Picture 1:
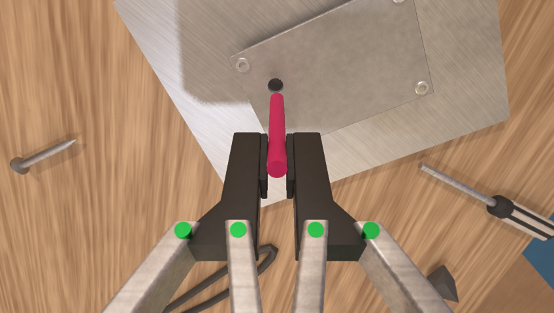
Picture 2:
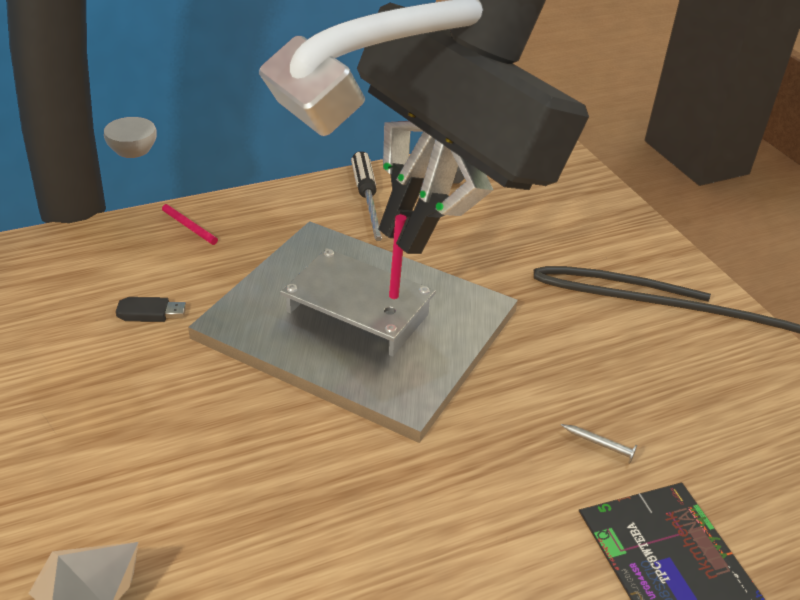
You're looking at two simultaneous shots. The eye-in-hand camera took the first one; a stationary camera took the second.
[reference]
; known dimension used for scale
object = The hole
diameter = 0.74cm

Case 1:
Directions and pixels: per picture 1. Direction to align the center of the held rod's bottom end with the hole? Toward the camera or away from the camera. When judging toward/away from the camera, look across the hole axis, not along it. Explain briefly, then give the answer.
Picture 1: leading end at [276, 99], hole at [275, 85]
Picture 2: leading end at [393, 296], hole at [389, 310]
Let g be the gap along the axis, d the offset away from picture 1's camera, and s the offset to the right in picture 1
s ≈ 0.6 mm
In picture 1 it looks 6.1 mm out along the axis: 0.3 g + 0.96 d - 0.01 s = 6.1
In picture 2 it looks 9.4 mm out along the axis: 0.76 g + 0.41 d + 0.51 s = 9.4
Solving: g = 10.3 mm, d = 3.2 mm
=> toward

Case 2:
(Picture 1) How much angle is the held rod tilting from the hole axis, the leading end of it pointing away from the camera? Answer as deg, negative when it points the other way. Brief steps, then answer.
Leading end at [276, 99]
50 mm back along its center line: [276, 152]
If it were straight, that would be at [277, 149]
The difference has a component of 3.7 px away from the camera
At about 2.6 px/mm, that's 3.7 / 2.6 = 1.4 mm
Its tail end leans asin(1.4 / 50) = 2° that way, so its leading end points toward the camera
=> -2

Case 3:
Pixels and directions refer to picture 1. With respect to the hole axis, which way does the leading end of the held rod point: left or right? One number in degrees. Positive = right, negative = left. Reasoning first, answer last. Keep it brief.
Leading end at [276, 99]
50 mm back along its center line: [276, 152]
If it were straight, that would be at [277, 149]
The difference has a component of 0.8 px left
At about 2.96 px/mm, that's 0.8 / 2.96 = 0.3 mm
Its tail end leans asin(0.3 / 50) = 0° that way
=> 0
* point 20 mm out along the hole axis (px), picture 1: [275, 99]
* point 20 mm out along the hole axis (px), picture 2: [391, 286]
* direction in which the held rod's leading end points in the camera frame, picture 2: [-0.07, 0.77, 0.63]
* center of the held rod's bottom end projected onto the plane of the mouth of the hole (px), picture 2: [393, 308]
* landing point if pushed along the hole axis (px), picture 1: [276, 92]

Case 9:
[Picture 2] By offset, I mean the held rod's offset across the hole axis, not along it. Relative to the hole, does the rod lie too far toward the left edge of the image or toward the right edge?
It lies too far toward the right edge.

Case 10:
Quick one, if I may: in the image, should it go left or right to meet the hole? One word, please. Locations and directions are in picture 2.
left
